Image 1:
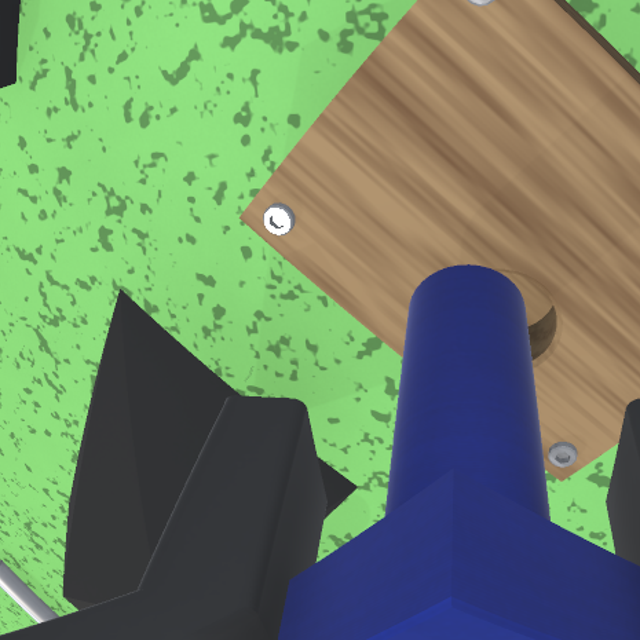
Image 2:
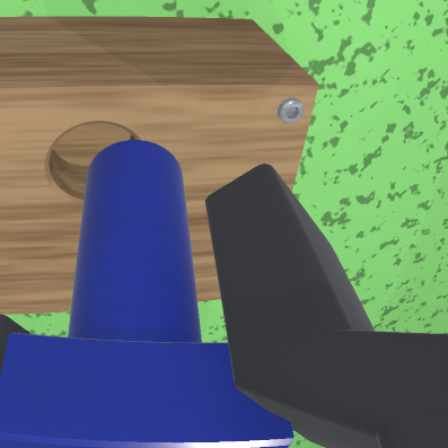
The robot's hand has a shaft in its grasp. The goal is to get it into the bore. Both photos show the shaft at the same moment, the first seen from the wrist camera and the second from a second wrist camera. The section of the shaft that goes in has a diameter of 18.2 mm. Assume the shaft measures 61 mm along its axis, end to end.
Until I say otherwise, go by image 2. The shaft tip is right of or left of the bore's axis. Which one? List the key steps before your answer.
Tip at (134, 180), bore at (96, 166)
Gap along the axis ≈ 5.2 mm
Pushed straight in, it lands at (130, 165)
Its miss has a component of 33.2 px right
Scale that way ≈ 5.11 px/mm
Offset = 33.2 / 5.11 = 6.5 mm
=> Right

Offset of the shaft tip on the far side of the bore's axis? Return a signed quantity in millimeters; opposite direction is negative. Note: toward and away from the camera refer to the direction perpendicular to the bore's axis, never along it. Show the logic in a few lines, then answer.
Image 2: tip at (134, 180), bore at (96, 166)
Image 1: tip at (467, 314), bore at (500, 324)
Let g be the gap along the axis, d the offset away from image 2's camera, and s the offset to the right in image 2
s ≈ 6.5 mm
In image 2 it looks 4.0 mm out along the axis: 0.57 g + 0.82 d - 0.04 s = 4.0
In image 1 it looks -0.7 mm out along the axis: 0.52 g - 0.8 d - 0.32 s = -0.7
Solving: g = 5.1 mm, d = 1.6 mm
=> 1.6

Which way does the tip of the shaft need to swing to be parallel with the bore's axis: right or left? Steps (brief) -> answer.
Tip at (134, 180)
50 mm back along its center line: (134, 417)
If it were straight, that would be at (201, 412)
The difference has a component of 66.5 px left
At about 8.2 px/mm, that's 66.5 / 8.2 = 8.1 mm
Its back end leans asin(8.1 / 50) = 9° that way, so its tip points right
=> Left

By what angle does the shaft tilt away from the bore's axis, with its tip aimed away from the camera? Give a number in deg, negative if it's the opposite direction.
2
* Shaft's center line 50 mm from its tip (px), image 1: (467, 603)
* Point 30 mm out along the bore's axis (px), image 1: (480, 443)
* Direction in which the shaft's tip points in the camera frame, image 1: [0.00, -0.48, 0.88]
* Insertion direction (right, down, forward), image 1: [0.13, -0.38, 0.92]
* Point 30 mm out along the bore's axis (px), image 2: (118, 276)
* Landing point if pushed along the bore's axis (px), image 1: (471, 298)

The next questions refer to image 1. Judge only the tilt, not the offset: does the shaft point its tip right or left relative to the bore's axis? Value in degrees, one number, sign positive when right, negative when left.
-8

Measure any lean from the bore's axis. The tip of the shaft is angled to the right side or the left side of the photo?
It is angled to the left side.
